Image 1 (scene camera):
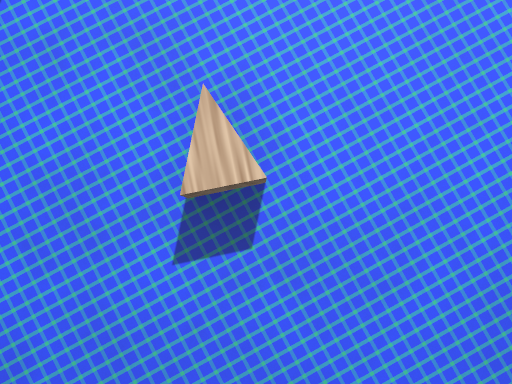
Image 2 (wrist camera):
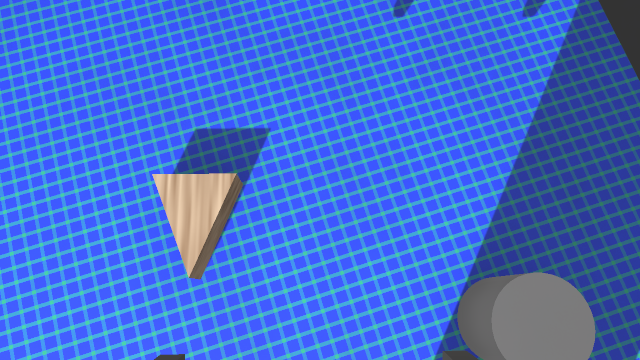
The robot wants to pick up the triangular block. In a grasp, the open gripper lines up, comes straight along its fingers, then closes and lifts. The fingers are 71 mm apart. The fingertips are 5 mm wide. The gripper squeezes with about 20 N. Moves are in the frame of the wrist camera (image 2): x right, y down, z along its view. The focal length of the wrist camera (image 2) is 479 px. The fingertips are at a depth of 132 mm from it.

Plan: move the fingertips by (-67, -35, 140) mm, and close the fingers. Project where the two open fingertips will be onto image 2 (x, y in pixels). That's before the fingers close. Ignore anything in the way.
(135, 206) and (261, 205)

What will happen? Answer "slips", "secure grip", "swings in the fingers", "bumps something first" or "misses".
secure grip
